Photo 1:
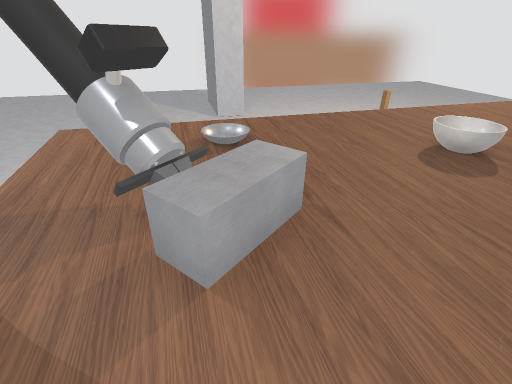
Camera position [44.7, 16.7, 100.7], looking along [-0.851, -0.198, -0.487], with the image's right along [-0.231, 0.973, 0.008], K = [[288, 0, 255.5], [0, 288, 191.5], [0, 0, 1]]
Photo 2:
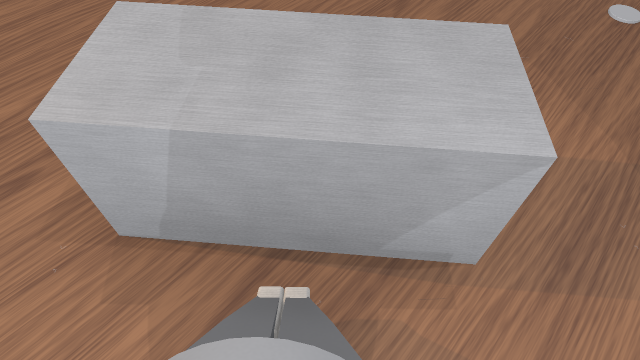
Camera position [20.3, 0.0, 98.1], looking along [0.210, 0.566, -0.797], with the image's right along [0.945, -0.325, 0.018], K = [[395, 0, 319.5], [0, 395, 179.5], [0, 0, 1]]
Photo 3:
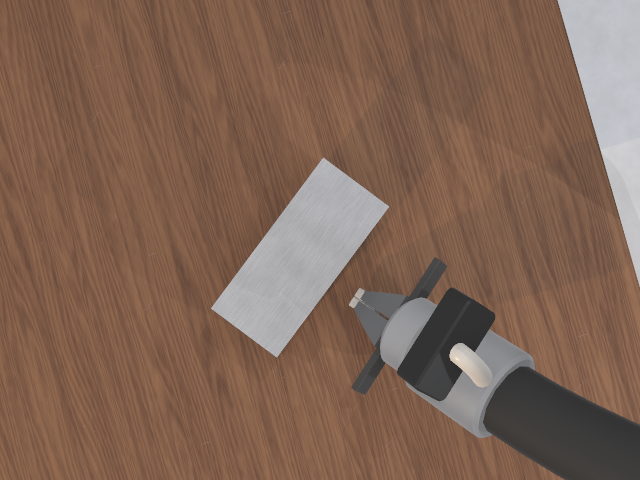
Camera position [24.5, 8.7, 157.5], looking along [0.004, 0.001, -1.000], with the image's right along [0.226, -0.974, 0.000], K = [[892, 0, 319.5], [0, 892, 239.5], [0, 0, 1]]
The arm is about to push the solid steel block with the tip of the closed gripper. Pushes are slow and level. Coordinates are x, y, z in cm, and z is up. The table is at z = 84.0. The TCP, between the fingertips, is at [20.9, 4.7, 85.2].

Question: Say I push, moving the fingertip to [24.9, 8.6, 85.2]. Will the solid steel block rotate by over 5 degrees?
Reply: Yes

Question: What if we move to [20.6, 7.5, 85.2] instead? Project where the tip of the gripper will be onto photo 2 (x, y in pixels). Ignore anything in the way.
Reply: [254, 233]

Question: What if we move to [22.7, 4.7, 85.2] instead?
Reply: [333, 285]
